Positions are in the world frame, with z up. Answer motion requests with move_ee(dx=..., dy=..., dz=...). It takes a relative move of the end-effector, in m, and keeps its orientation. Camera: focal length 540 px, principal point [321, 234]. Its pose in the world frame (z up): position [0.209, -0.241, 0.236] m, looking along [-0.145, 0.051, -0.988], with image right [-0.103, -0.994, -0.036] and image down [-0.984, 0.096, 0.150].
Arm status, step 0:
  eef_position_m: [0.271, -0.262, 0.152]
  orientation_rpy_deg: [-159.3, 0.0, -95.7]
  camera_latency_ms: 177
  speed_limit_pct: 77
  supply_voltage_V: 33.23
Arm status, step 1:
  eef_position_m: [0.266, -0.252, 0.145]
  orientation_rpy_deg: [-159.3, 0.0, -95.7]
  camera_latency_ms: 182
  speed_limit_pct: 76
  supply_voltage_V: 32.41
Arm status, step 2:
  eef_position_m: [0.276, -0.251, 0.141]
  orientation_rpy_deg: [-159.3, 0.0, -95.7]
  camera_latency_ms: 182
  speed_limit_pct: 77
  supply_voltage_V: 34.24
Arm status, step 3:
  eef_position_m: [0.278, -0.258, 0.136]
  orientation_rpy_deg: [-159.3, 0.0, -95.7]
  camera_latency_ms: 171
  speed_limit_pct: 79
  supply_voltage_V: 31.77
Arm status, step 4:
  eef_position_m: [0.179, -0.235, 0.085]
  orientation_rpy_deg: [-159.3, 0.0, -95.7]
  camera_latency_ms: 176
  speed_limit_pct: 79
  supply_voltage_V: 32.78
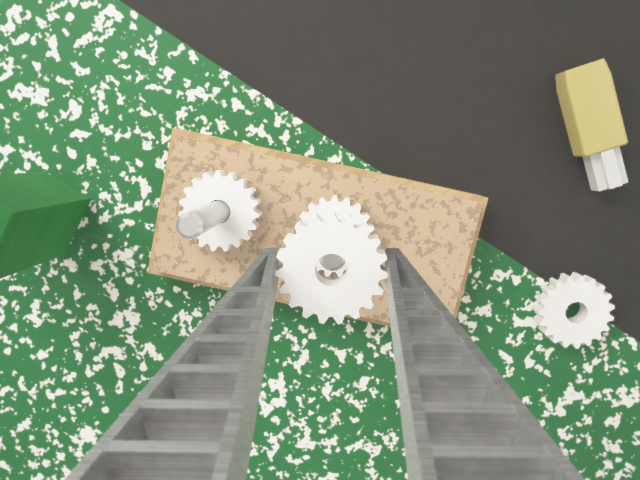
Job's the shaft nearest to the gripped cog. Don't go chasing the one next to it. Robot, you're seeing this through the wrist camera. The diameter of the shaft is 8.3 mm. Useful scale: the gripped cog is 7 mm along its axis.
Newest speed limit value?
79%
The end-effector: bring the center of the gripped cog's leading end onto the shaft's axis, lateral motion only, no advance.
move_ee(dx=0.000, dy=0.000, dz=0.000)
